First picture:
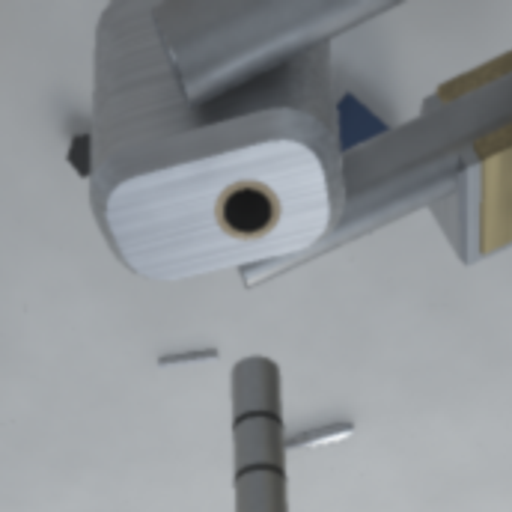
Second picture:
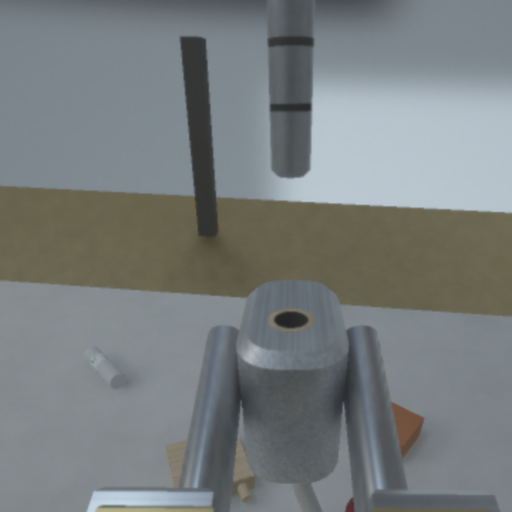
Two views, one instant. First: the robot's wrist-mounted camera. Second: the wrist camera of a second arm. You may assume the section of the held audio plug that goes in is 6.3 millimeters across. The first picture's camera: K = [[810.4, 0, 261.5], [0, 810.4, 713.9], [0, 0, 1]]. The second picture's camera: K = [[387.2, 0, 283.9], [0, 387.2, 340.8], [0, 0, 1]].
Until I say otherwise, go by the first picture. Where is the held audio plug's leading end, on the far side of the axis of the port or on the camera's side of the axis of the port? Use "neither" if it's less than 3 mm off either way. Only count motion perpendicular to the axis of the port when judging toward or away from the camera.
neither
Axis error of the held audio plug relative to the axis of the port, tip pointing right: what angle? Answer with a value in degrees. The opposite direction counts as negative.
0
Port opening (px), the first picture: (247, 211)
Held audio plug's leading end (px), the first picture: (255, 368)
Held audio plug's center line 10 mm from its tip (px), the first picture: (258, 434)
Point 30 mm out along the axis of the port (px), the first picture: (256, 389)
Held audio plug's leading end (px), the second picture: (290, 175)
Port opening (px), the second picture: (291, 319)
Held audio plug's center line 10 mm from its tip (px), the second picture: (290, 103)
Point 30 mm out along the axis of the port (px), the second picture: (290, 153)
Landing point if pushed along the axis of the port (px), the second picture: (291, 319)
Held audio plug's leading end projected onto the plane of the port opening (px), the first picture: (247, 211)
